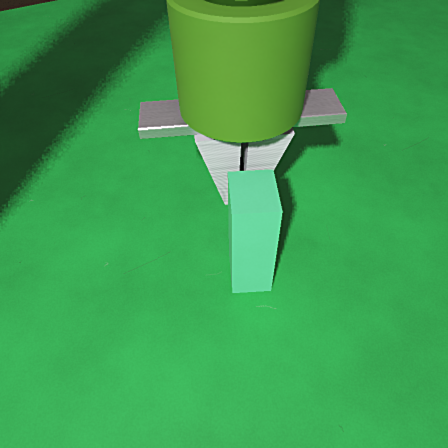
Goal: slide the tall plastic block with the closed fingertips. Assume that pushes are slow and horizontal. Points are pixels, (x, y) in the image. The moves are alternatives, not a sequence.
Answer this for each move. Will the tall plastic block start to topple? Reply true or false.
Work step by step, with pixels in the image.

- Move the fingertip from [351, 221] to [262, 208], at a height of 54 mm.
Center of mass: [251, 236]
The push is 54 mm up, and the edge of the base is 12 mm past the center of mass.
Tipping takes table friction over about 0.2, and most tables have more.
Answer: true

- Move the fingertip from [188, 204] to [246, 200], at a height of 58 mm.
Center of mass: [251, 236]
The push is 58 mm up, and the edge of the base is 11 mm past the center of mass.
Tipping takes table friction over about 0.2, and most tables have more.
Answer: true
